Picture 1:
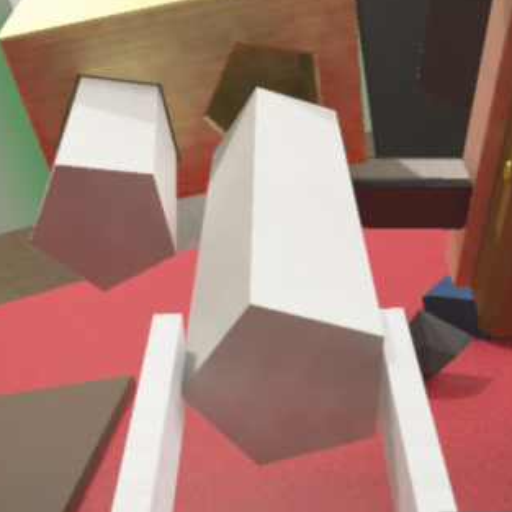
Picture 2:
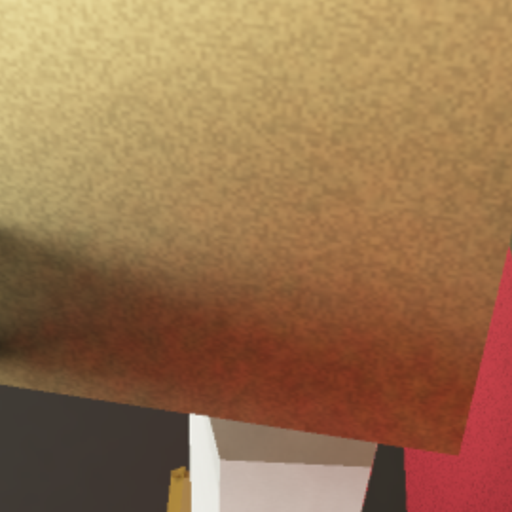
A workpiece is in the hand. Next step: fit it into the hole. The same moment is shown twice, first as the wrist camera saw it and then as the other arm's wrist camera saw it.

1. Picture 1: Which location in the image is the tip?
[279, 152]

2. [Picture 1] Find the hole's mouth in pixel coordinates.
[267, 104]

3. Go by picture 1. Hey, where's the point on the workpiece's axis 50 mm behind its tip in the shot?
[284, 256]

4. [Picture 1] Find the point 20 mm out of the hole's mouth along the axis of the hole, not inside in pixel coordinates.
[276, 134]

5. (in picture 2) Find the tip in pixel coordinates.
[294, 369]

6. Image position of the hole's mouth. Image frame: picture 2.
[272, 246]

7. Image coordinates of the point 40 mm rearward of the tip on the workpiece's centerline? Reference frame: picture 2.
[279, 505]

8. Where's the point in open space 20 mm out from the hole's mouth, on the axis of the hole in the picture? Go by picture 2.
[269, 353]

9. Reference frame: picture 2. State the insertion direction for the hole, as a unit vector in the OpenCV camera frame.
[0.01, -0.85, -0.52]

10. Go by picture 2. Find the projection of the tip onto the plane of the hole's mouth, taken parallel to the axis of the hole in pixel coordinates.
[301, 250]

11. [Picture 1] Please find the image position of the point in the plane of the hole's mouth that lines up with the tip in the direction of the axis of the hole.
[270, 118]

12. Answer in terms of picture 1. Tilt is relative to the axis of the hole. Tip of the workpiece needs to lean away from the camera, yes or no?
No

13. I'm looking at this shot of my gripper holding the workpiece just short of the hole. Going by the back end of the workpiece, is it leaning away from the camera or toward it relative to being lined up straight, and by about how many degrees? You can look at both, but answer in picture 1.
Toward the camera, 2.7°

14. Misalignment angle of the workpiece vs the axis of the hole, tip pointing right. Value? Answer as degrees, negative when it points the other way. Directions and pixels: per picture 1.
5.1

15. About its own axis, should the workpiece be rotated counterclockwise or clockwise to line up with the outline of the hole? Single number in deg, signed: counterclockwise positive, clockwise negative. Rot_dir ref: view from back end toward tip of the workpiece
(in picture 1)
7.7

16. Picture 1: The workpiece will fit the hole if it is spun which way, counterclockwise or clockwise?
counterclockwise

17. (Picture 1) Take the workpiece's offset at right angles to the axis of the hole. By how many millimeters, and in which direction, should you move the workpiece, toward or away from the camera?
3.6 mm toward the camera

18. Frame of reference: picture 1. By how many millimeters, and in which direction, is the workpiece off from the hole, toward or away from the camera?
3.6 mm away from the camera

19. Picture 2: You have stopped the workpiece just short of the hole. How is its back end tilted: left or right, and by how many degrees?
Left, 1.6°
